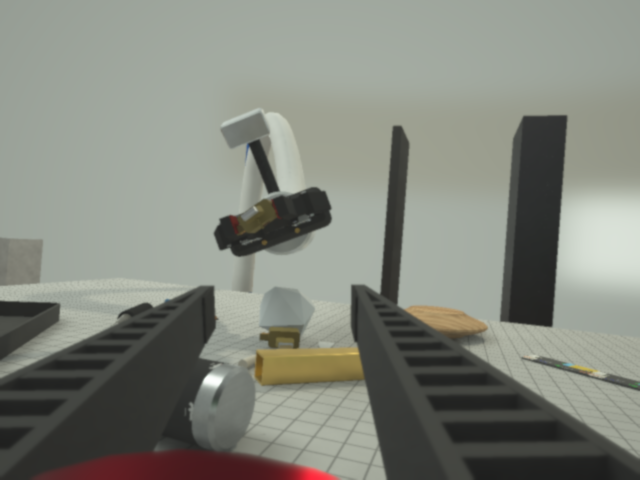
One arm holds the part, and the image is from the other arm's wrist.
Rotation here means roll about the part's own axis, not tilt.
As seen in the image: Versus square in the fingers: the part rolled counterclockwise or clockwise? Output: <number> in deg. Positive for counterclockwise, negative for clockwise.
15
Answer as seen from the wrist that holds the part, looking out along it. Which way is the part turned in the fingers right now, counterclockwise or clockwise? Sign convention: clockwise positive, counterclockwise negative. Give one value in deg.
15
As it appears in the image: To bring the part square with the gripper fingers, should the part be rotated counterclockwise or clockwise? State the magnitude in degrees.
15° clockwise
